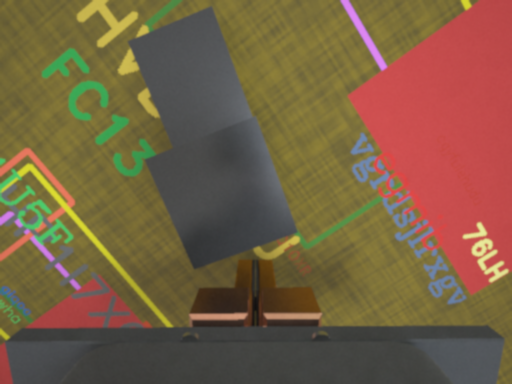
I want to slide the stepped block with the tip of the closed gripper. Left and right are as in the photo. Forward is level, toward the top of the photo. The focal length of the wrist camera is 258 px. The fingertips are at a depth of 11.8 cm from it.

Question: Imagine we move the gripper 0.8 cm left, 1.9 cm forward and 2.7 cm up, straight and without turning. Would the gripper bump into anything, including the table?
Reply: Yes.

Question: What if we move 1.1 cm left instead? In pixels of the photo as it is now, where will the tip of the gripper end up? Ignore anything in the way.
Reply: (231, 283)
